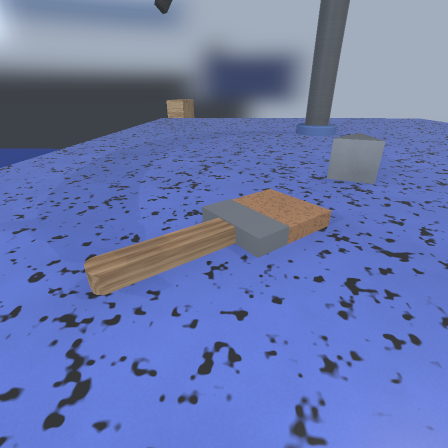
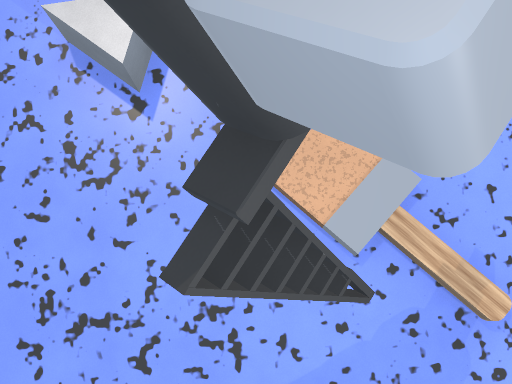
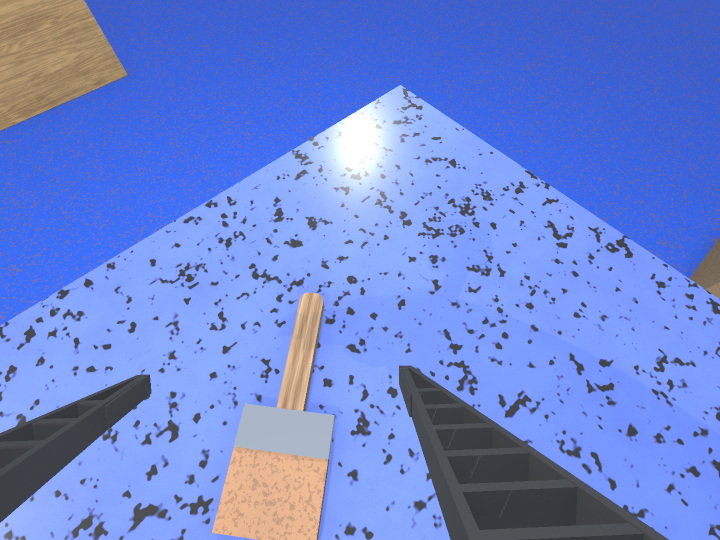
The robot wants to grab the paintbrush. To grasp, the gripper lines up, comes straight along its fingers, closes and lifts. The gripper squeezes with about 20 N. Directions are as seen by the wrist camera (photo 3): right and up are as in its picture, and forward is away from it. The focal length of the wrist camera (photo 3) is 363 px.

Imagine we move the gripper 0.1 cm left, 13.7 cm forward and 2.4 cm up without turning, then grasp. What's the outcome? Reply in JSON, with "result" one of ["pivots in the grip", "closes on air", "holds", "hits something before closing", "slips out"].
{"result": "closes on air"}

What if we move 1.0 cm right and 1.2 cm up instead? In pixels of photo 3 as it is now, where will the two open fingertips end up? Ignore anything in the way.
(178, 351) and (425, 342)

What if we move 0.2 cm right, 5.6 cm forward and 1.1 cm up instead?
(216, 327) and (390, 321)

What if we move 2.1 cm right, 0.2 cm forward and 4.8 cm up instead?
(213, 250) and (456, 243)

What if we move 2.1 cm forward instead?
(180, 368) and (393, 360)
